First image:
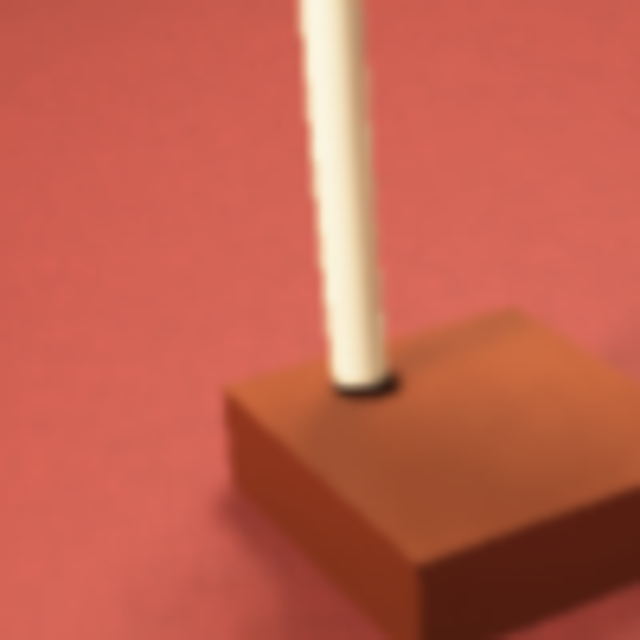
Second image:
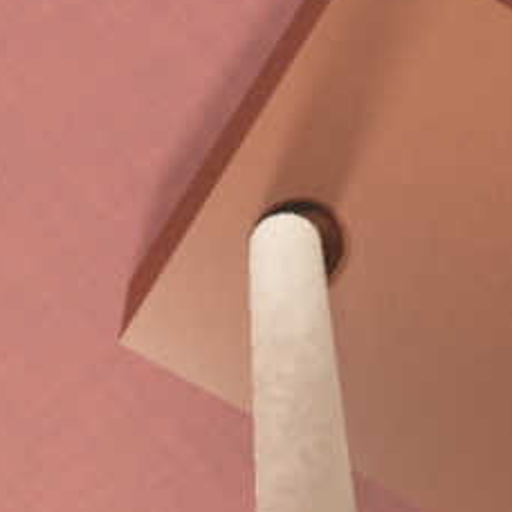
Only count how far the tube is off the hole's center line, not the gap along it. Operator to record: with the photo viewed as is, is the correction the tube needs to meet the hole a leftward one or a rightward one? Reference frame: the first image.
Rightward
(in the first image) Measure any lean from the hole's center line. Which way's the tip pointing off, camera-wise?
Away from the camera.
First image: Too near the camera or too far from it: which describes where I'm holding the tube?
Too far from it.
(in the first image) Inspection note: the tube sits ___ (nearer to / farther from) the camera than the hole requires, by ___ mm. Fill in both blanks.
Farther from, 1.7 mm
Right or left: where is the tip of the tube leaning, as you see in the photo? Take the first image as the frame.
right
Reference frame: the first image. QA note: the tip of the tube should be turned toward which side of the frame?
Left
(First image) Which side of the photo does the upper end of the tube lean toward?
The left.
